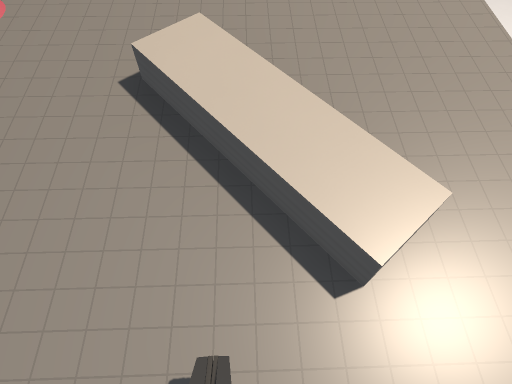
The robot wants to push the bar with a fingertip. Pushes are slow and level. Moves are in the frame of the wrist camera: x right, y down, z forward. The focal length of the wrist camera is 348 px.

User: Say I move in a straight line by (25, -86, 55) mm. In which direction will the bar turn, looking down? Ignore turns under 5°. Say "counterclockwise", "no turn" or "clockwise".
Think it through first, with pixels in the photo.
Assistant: The push goes from (213, 362) to (285, 107).
In the photo, it goes mostly up.
The center of mass is at (266, 124). Projected to the push's height, it's at (266, 116).
The push's line passes right of the center of mass.
Pushing up, right of the center of mass, turns it counterclockwise.
Answer: counterclockwise
